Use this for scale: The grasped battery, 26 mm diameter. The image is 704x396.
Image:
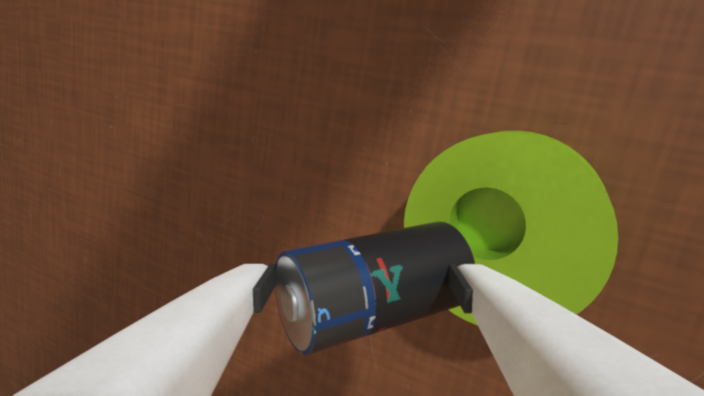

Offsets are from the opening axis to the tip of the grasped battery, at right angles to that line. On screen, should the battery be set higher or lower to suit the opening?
higher
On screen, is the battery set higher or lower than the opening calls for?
lower
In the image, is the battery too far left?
Yes
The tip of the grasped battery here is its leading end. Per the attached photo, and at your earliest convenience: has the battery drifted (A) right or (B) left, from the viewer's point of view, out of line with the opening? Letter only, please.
B
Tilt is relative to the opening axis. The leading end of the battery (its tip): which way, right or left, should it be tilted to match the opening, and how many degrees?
Left, 34.1°
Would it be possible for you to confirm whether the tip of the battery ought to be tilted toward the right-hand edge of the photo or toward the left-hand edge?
It ought to be tilted toward the left-hand edge.
